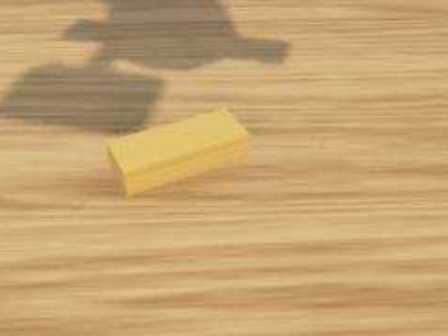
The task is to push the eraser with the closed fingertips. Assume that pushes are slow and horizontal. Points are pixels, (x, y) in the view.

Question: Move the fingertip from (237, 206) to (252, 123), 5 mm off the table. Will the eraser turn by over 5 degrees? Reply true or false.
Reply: true

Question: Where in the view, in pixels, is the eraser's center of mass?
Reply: (179, 149)

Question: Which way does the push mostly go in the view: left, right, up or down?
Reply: up
